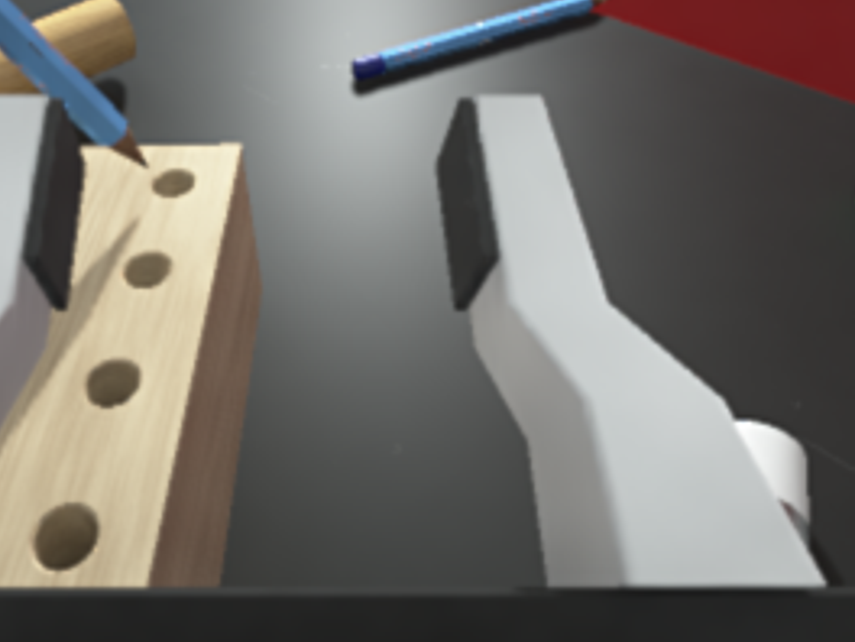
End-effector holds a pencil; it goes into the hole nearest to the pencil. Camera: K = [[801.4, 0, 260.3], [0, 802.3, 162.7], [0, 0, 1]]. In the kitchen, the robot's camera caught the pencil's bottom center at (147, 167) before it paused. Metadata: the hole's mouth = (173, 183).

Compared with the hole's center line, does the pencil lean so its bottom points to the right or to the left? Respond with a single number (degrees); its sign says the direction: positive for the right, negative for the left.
25
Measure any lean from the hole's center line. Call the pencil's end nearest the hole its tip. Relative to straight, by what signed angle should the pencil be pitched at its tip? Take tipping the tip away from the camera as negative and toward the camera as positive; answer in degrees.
+4°
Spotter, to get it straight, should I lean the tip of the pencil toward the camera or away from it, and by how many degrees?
Toward the camera, 4°
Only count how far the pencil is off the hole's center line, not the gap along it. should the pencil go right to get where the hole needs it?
yes
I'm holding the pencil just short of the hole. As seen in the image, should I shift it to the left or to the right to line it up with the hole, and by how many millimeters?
To the right, 5.1 mm
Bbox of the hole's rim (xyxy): [152, 169, 194, 196]
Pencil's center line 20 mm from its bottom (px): (92, 113)
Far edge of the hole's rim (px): (170, 170)
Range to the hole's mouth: 19.0 cm
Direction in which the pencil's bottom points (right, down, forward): [0.50, 0.58, 0.64]
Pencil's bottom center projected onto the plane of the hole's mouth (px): (151, 186)
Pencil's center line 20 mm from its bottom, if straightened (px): (129, 94)
